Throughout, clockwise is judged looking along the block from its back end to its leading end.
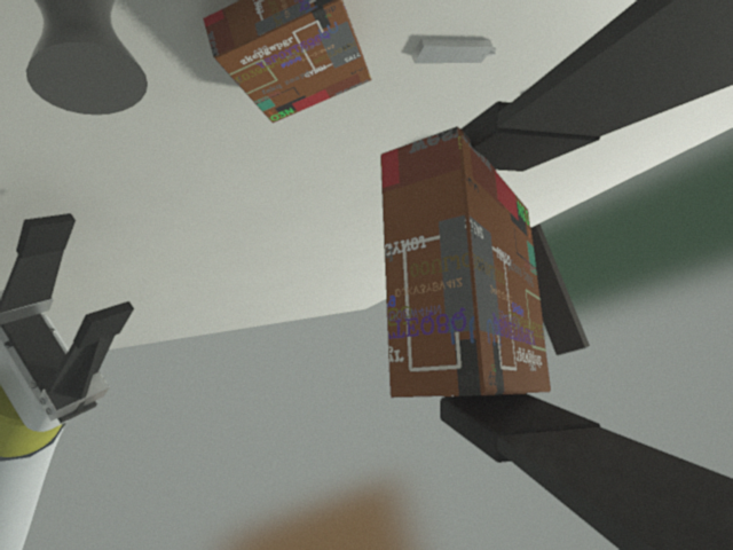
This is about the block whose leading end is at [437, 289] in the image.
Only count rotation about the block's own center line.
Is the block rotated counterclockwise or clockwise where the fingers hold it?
clockwise

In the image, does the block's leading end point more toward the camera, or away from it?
away
